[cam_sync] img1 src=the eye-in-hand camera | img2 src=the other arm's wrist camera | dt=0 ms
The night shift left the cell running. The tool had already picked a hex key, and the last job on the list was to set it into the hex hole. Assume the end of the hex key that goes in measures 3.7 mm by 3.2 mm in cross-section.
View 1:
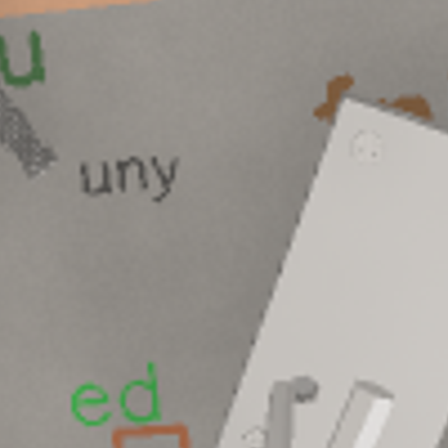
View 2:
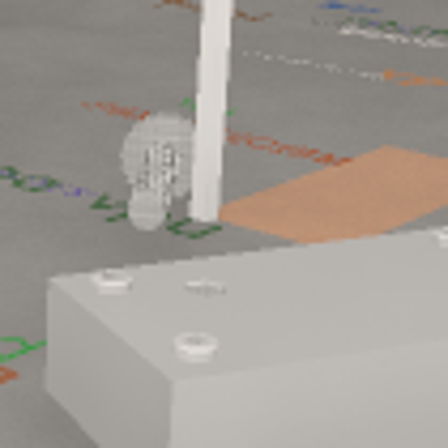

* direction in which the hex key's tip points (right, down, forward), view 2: [0.00, 0.95, 0.32]
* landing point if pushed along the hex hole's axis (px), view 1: (284, 375)

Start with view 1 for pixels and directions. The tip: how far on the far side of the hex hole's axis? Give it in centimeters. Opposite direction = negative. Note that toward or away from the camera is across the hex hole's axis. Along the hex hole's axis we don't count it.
-0.2
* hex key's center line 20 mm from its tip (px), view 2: (214, 48)
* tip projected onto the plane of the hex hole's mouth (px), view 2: (200, 276)
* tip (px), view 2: (204, 218)
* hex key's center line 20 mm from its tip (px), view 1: (278, 438)
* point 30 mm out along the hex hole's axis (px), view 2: (222, 30)
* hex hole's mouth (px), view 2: (205, 288)
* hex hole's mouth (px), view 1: (303, 390)
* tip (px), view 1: (282, 390)

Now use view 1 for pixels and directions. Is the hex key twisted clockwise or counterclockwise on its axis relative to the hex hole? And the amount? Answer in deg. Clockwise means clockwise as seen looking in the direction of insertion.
Hard to tell from this view: somewhere between 15° clockwise and 28° counterclockwise. I'd look again from closer, or from another side.

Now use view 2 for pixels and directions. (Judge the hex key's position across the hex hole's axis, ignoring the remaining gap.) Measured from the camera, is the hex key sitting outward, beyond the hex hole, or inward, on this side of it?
Outward

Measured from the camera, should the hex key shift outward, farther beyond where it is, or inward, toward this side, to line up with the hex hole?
Inward
